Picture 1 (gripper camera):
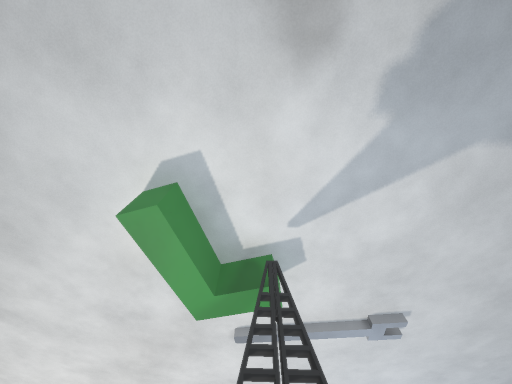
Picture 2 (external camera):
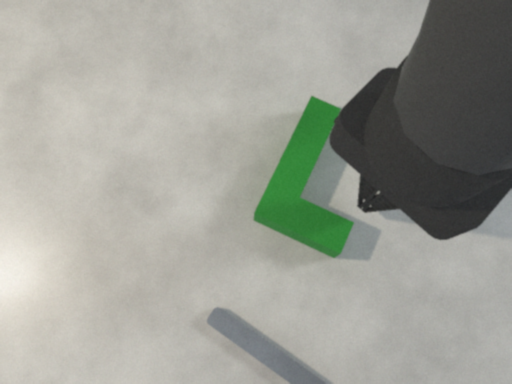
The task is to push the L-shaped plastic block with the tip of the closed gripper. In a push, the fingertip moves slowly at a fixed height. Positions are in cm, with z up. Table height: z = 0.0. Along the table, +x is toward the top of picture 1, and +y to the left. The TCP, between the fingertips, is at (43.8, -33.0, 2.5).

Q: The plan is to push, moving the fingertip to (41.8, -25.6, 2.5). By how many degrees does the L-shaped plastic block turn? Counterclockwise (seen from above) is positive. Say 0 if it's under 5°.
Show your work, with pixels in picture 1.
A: The push goes from (271, 262) to (178, 279).
In picture 1, it goes mostly left.
The center of mass is at (207, 266). Projected to the push's height, it's at (204, 275).
The push's line passes through the center of mass.
Pushing left, through the center of mass, slides it with almost no turn.
Answer: 0

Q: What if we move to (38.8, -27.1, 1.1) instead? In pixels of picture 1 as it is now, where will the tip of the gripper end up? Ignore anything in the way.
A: (206, 288)

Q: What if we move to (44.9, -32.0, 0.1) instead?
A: (257, 231)

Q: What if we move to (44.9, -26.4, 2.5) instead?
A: (181, 252)
